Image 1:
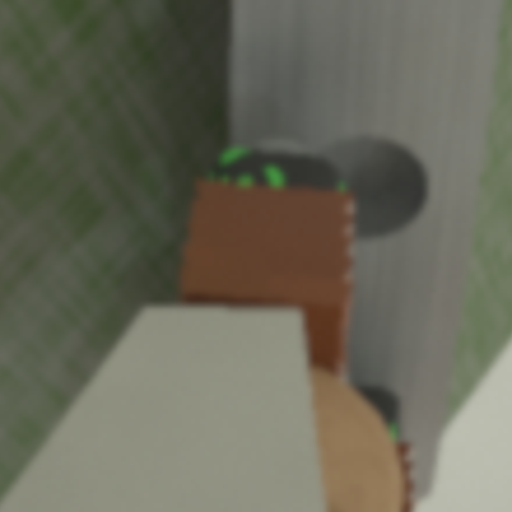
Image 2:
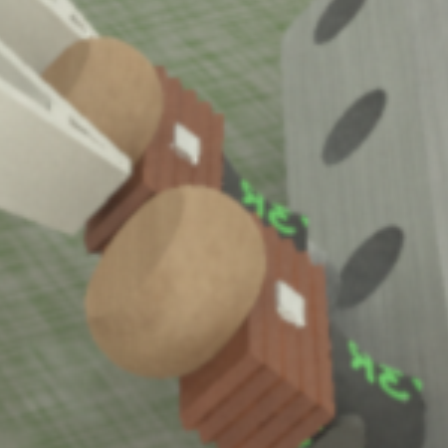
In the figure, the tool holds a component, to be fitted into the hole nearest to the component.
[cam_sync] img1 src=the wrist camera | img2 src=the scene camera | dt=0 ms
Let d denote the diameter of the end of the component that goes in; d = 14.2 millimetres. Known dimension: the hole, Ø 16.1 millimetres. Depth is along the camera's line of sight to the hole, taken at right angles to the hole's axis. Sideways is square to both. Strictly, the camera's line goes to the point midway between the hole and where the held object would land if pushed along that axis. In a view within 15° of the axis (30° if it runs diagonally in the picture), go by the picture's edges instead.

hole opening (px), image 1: (365, 189)
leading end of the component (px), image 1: (278, 173)
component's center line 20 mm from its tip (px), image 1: (269, 277)
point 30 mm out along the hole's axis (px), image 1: (368, 354)
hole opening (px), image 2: (367, 267)
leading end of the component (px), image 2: (318, 303)
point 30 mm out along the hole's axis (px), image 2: (229, 159)
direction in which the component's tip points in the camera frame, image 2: [0.78, 0.49, 0.38]
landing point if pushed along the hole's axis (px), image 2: (319, 304)
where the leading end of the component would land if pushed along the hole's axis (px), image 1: (278, 173)

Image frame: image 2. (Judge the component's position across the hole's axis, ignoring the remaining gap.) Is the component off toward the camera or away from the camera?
away from the camera

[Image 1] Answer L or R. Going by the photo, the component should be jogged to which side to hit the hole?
R

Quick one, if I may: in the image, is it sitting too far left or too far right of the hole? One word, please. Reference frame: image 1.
left
